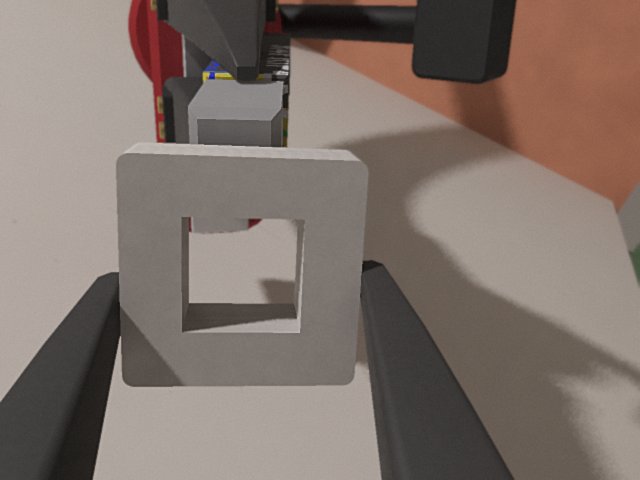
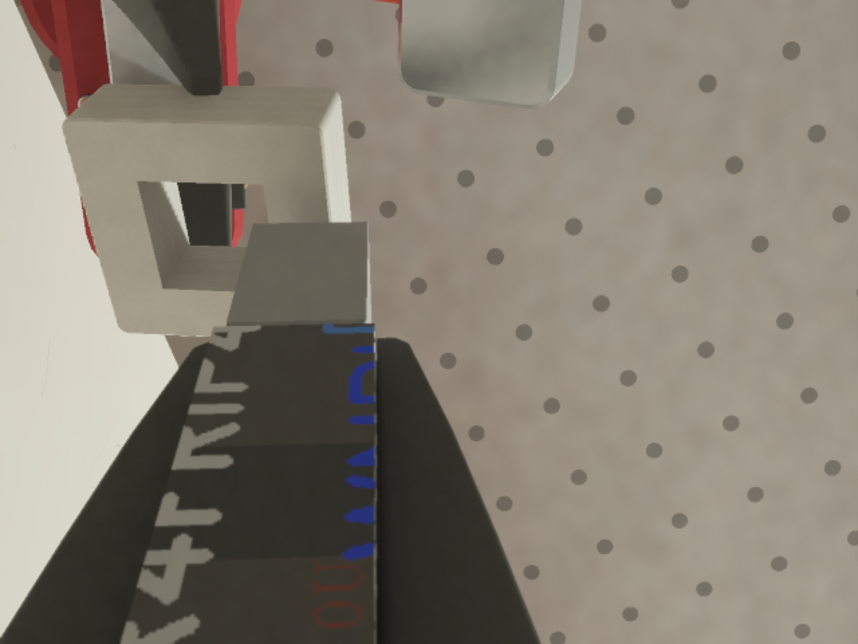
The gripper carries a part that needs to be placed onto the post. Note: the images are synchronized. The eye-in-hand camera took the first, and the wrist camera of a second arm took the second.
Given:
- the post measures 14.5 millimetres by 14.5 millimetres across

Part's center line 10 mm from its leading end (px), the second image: [231, 204]
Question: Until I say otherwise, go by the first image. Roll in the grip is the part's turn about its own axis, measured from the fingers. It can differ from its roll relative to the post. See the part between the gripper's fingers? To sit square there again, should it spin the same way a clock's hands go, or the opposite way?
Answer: It should spin the opposite way to a clock's hands, by 5.0°.
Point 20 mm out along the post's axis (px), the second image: [322, 203]
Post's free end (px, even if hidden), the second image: [315, 267]
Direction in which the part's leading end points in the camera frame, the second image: [-0.10, 0.58, -0.81]
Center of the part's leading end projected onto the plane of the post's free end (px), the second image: [203, 258]
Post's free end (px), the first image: [234, 155]
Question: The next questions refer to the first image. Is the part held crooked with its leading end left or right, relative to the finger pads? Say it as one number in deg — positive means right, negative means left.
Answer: -4.3
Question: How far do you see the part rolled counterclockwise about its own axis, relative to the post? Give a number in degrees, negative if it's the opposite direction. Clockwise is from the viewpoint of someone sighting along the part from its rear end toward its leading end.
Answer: -1.6
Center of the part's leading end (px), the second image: [210, 239]
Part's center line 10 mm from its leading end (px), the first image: [242, 272]
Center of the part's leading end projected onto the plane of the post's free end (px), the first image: [245, 238]
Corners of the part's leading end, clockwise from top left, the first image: [130, 141], [355, 150], [342, 351], [135, 351]
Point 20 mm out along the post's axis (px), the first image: [221, 198]
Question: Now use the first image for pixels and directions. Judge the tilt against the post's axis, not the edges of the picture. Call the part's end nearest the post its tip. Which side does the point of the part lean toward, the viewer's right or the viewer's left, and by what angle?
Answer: The viewer's left, 2.0°
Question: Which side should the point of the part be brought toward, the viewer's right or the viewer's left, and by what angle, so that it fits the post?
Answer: The viewer's right, 2.0°
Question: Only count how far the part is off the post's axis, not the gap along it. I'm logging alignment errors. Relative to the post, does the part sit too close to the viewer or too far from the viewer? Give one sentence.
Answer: It sits too far from the viewer.
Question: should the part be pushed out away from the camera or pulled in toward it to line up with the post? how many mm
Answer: pulled in toward the camera, 13.7 mm
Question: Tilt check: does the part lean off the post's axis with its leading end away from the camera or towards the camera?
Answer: Away
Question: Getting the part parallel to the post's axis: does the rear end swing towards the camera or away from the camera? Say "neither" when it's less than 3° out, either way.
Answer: Away
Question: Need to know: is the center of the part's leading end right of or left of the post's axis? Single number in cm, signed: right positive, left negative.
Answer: +0.46
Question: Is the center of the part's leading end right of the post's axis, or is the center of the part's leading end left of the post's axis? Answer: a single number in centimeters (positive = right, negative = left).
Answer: +0.46
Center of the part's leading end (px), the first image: [243, 253]
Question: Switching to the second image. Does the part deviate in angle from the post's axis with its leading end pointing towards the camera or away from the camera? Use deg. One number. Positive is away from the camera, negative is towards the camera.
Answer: +6.4
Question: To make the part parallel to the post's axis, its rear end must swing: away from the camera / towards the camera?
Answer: Away
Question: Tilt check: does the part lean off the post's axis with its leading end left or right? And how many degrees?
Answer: 7.2° left
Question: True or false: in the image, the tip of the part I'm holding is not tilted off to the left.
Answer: False
